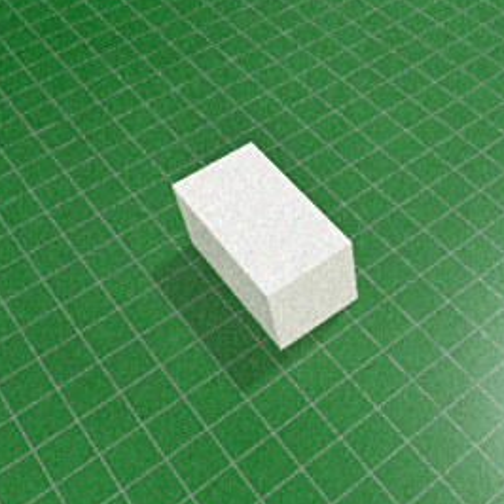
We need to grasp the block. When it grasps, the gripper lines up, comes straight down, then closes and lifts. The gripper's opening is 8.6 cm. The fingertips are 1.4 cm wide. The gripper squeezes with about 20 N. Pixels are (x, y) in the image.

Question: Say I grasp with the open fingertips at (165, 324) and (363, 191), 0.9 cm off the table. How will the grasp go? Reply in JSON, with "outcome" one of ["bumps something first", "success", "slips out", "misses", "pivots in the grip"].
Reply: {"outcome": "success"}
